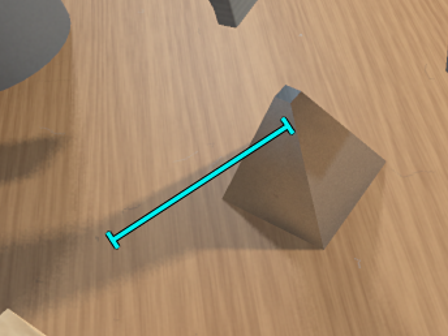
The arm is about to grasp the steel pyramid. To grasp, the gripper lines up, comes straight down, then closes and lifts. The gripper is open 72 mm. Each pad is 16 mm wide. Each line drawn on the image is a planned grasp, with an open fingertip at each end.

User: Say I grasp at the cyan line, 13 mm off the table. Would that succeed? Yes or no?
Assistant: No
